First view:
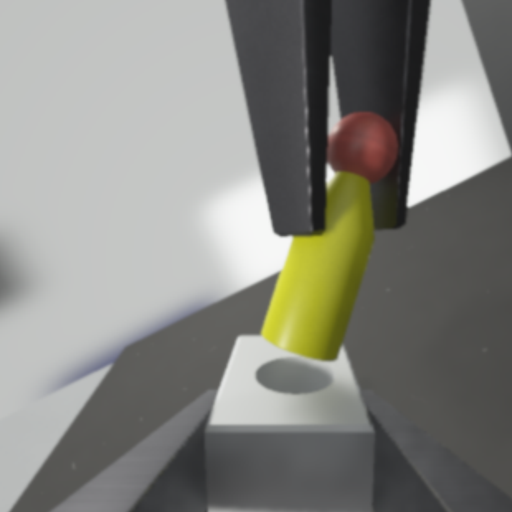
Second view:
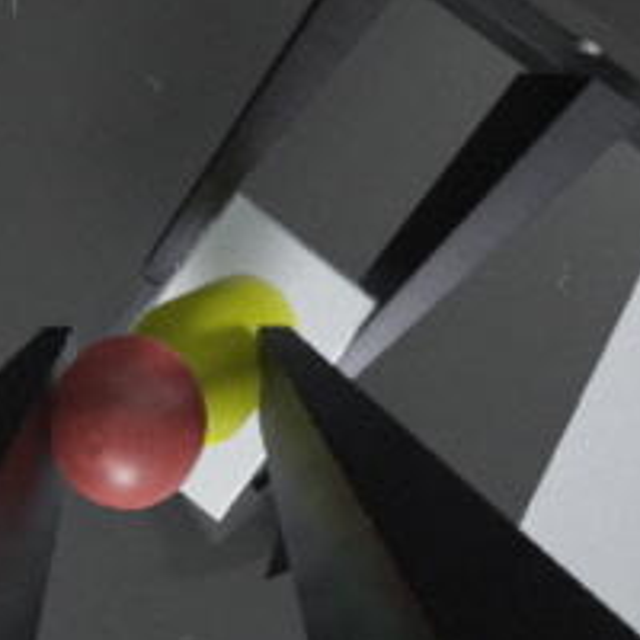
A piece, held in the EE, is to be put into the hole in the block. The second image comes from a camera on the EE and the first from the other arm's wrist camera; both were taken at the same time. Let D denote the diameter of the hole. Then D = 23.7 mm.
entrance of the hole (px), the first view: (294, 373)
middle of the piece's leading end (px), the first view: (298, 347)
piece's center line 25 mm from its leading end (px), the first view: (325, 261)
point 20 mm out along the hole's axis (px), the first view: (295, 308)
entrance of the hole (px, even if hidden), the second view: (228, 339)
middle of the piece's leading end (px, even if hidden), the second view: (243, 330)
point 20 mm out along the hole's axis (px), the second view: (238, 367)
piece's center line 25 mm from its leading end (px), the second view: (206, 358)
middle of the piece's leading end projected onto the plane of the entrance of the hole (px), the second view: (238, 318)
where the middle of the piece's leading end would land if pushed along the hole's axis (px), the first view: (298, 381)

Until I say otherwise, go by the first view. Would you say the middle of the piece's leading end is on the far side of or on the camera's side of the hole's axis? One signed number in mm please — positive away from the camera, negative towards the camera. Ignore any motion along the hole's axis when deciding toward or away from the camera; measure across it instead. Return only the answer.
-4.8

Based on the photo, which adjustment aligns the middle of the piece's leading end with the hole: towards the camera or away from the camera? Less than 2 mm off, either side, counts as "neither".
away

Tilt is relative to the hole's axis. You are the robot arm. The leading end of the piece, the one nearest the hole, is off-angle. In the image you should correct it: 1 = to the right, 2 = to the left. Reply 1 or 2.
1

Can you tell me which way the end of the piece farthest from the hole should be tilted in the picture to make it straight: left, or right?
Left

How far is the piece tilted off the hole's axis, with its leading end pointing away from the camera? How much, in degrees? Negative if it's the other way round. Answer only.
-11
